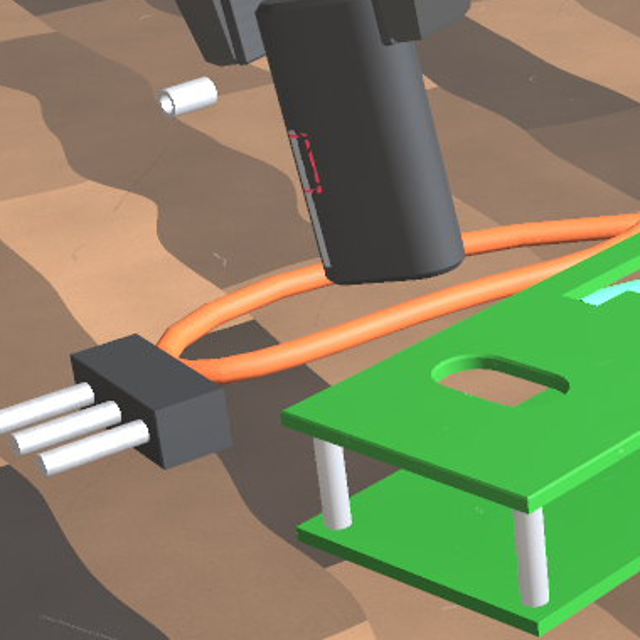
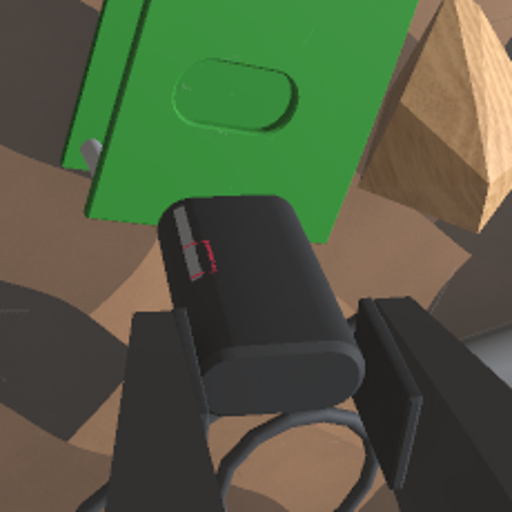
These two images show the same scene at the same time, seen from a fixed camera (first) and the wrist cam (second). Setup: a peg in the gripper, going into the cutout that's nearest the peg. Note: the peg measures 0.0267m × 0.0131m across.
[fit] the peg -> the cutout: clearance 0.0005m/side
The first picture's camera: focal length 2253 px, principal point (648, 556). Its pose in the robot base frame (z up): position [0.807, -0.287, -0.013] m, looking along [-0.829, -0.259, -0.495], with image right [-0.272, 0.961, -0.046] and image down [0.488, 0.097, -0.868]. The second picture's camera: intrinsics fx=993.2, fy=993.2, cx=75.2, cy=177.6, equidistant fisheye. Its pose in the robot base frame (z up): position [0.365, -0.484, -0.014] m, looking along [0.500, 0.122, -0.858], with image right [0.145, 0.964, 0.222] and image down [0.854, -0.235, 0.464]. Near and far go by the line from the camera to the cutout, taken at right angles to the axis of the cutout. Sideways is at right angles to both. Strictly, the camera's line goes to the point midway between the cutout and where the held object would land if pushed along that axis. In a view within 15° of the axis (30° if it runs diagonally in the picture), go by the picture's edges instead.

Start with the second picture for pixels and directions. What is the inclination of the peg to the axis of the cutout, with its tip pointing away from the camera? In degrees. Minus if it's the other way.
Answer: 9
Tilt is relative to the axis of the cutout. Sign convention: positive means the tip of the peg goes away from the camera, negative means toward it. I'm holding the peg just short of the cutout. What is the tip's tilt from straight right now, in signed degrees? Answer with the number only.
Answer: 9
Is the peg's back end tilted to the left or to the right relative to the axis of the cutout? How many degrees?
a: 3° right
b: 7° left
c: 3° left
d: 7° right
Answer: b
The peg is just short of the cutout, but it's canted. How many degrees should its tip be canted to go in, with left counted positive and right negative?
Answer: +7°
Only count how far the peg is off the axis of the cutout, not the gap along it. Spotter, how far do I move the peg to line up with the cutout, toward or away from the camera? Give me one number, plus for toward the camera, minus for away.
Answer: +4.4 mm
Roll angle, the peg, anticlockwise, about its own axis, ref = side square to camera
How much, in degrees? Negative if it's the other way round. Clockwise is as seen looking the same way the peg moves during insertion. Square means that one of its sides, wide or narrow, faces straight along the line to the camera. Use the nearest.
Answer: -19
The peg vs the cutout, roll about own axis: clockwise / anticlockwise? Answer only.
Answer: anticlockwise
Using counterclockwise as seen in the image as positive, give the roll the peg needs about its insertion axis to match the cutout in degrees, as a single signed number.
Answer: -16
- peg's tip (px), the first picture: (397, 272)
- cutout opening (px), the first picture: (499, 379)
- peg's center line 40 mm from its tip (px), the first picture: (338, 45)
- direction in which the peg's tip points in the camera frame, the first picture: [0.20, 0.90, 0.38]
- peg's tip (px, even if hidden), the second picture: (226, 223)
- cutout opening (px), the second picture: (237, 98)
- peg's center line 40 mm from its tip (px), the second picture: (268, 348)
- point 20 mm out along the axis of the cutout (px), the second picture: (275, 140)
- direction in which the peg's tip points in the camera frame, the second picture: [-0.03, -0.44, 0.90]
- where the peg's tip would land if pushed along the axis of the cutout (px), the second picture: (184, 163)
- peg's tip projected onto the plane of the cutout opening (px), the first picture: (411, 402)
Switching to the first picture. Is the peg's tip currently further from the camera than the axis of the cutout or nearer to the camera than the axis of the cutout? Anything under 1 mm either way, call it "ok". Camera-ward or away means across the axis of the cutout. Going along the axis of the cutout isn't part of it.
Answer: nearer
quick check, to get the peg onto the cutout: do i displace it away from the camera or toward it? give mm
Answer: away from the camera, 6.3 mm
